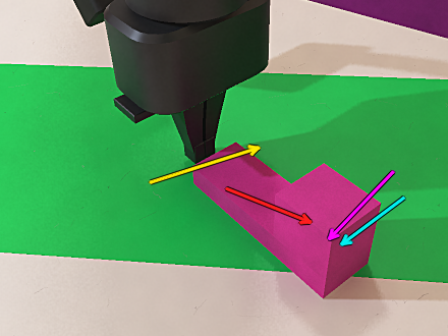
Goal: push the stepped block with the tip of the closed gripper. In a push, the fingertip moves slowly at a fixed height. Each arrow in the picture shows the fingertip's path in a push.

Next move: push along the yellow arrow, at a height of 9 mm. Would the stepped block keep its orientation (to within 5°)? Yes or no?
No
